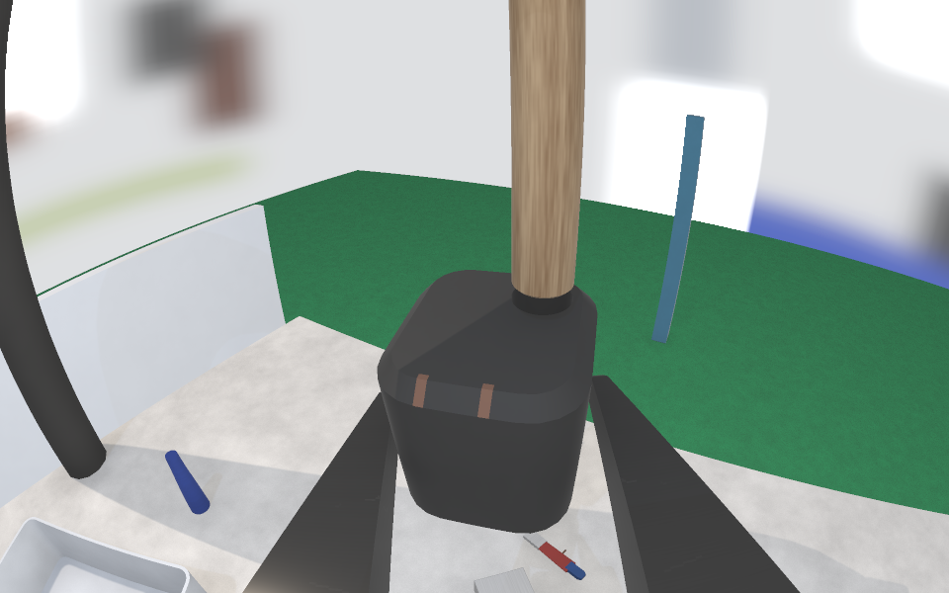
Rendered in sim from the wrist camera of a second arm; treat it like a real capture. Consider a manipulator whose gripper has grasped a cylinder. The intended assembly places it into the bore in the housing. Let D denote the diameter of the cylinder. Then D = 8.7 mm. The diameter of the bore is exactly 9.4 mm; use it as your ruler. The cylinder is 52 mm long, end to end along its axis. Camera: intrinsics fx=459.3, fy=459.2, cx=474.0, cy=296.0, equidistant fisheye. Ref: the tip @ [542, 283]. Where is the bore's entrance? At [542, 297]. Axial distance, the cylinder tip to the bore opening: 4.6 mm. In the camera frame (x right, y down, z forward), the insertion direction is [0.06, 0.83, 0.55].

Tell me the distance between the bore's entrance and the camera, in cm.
7.0 cm

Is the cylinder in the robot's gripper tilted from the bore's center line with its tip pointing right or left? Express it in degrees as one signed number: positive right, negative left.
-1

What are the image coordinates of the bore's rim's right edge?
[572, 298]

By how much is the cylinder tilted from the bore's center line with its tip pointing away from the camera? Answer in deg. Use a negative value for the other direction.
-2

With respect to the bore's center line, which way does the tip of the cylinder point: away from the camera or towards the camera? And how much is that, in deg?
Towards, 2°

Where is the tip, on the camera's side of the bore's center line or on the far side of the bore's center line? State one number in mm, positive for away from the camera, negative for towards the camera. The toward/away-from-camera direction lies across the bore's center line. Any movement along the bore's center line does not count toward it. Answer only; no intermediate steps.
-3.5

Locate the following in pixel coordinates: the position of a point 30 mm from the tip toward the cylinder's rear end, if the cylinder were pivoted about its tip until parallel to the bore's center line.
[543, 59]

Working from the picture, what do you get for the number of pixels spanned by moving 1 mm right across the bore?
6.6

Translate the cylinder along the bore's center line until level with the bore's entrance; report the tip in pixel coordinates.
[541, 310]

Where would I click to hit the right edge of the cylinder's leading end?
[570, 284]

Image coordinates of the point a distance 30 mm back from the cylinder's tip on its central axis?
[547, 59]
